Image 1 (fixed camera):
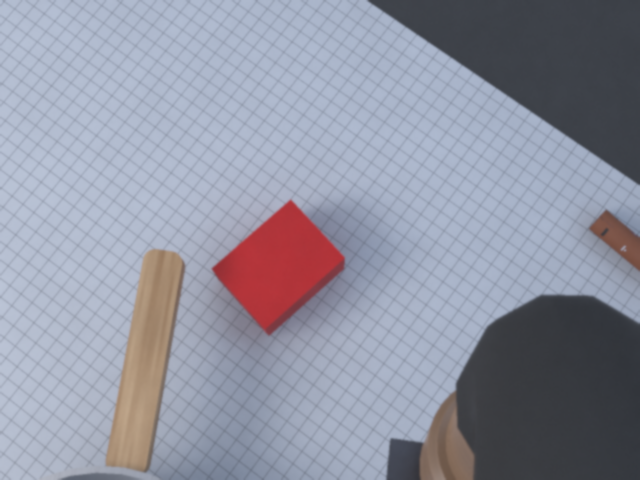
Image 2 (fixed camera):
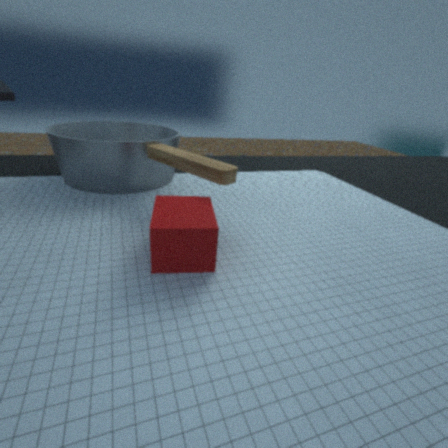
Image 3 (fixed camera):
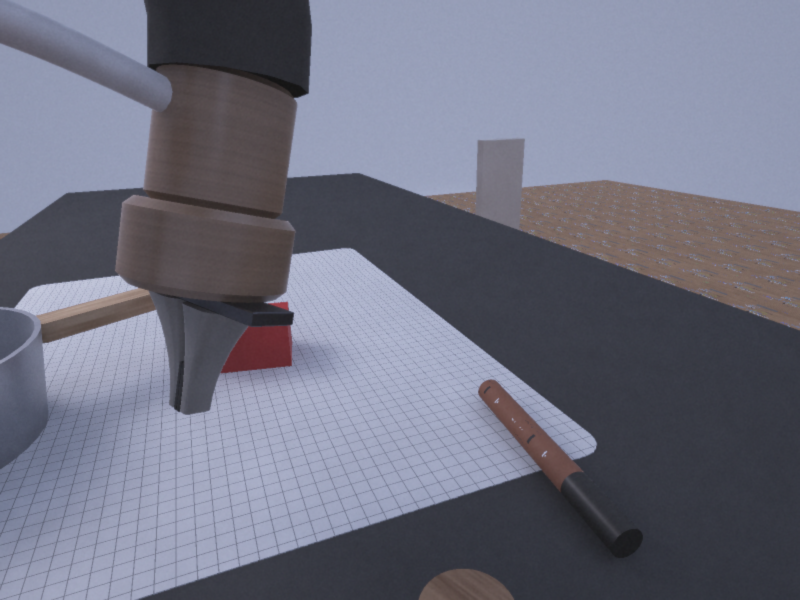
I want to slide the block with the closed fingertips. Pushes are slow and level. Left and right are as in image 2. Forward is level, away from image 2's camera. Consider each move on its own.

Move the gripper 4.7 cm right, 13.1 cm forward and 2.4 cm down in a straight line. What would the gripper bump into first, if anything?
The pan

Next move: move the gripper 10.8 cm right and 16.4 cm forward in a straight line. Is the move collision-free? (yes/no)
no

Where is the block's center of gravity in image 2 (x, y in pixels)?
[183, 231]
